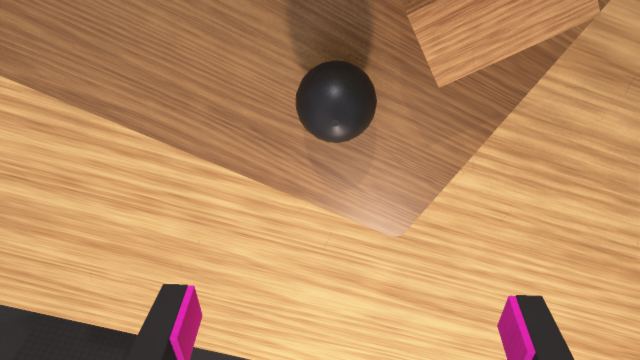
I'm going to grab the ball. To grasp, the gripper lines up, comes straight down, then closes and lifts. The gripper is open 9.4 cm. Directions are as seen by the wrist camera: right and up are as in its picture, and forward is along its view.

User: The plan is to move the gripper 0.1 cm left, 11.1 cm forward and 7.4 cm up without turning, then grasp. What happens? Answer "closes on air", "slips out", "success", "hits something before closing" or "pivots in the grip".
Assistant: slips out

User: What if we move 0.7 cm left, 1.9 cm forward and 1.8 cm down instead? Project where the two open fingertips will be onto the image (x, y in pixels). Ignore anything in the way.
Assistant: [194, 336] and [460, 346]

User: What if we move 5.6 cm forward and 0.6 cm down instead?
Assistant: [233, 279] and [449, 285]

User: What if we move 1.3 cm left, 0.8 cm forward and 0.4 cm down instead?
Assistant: [166, 306] and [451, 316]

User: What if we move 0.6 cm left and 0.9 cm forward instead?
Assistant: [187, 294] and [471, 303]

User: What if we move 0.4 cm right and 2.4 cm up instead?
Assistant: [213, 222] and [516, 230]

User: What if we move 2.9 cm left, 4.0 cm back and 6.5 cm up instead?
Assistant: [27, 63] and [444, 67]

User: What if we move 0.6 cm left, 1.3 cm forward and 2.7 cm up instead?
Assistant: [190, 212] and [467, 219]
